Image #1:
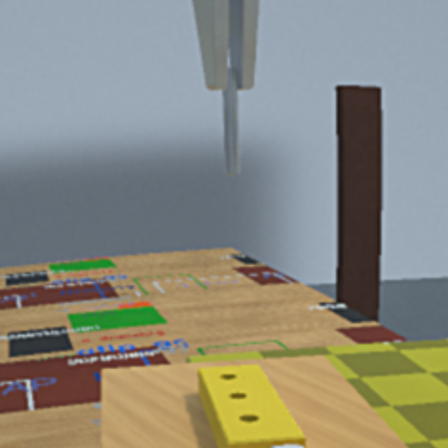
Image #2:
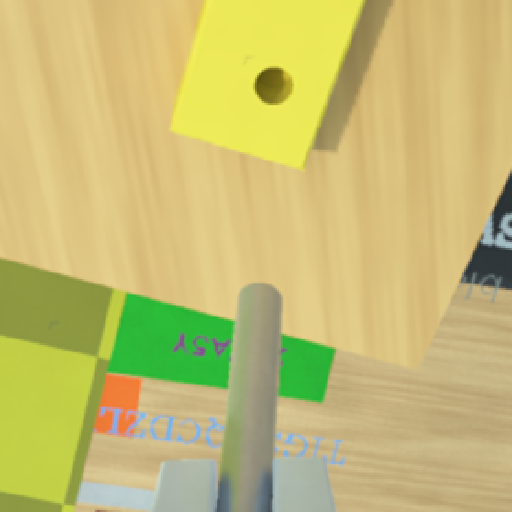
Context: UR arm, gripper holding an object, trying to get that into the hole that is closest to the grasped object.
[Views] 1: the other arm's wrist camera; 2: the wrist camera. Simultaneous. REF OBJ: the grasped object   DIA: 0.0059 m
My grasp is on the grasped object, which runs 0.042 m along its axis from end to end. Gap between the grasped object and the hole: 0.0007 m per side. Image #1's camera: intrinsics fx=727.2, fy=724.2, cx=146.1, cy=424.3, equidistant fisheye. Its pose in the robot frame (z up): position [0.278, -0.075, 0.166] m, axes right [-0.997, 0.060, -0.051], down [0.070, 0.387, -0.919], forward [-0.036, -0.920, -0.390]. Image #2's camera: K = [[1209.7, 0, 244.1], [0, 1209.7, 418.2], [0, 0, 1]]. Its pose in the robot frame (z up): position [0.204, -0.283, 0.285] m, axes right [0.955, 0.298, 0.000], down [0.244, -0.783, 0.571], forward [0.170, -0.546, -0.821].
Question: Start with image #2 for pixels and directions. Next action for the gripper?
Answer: Tilt the object's back end 3.2 degrees to the right and 5.3 degrees nearer to the camera, pivoting on its tip. Shift the object 3.4 mm to the right and 1.4 mm further from the camera. Then guide it straight in.

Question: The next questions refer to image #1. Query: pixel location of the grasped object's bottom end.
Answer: (232, 174)

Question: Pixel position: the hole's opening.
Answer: (228, 376)

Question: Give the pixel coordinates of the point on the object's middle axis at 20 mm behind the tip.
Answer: (231, 123)

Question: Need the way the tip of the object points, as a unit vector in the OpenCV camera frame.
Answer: [0.04, 0.96, 0.29]

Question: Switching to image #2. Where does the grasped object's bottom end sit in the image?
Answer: (259, 301)

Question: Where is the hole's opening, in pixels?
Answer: (273, 85)

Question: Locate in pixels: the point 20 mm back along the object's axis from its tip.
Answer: (252, 400)

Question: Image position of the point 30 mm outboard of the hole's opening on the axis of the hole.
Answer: (277, 149)

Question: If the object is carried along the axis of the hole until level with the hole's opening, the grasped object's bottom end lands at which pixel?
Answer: (255, 79)

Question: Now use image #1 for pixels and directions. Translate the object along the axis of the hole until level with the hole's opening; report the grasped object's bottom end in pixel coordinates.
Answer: (236, 376)
